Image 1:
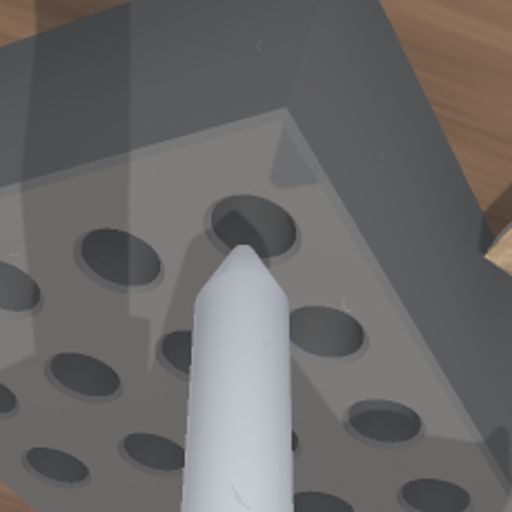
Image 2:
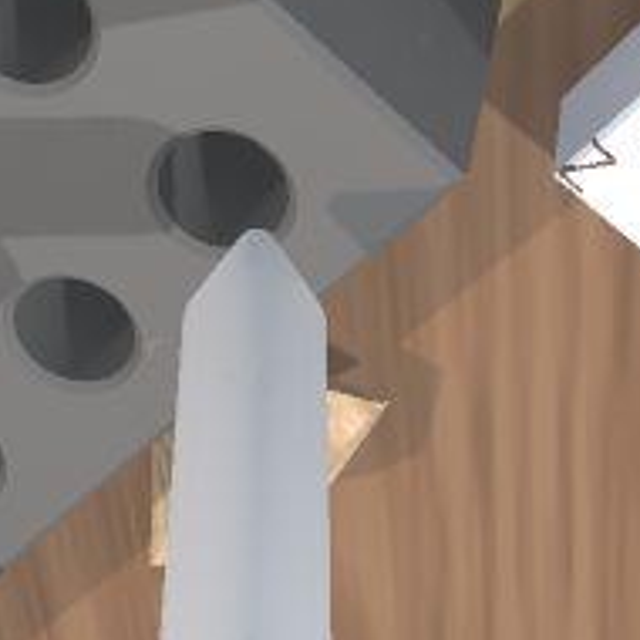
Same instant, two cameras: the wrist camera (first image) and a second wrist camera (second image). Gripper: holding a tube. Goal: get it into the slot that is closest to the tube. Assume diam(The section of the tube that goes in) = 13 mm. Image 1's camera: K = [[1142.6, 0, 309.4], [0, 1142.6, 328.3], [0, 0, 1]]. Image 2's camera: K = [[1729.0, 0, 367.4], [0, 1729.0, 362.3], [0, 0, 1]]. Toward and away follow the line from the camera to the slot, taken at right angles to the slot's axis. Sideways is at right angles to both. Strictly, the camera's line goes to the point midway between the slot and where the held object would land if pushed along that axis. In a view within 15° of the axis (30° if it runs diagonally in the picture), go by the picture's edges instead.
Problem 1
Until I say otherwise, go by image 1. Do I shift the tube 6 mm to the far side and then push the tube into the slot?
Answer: Not yet. Swing the tube's tail end 10° left and 9° to the far side, pivoting on its tip. Then make that move, and push it straight in.
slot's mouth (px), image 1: [252, 231]
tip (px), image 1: [243, 253]
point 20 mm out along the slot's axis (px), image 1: [221, 329]
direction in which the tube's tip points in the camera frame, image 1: [-0.03, -0.70, 0.71]
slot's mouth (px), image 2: [221, 195]
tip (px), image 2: [257, 241]
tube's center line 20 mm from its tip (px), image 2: [252, 391]
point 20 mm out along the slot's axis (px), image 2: [175, 303]
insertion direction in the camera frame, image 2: [0.14, -0.57, 0.81]
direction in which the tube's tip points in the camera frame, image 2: [-0.03, -0.70, 0.71]
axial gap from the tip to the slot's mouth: 10 mm
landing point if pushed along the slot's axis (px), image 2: [275, 191]
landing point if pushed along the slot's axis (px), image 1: [257, 206]
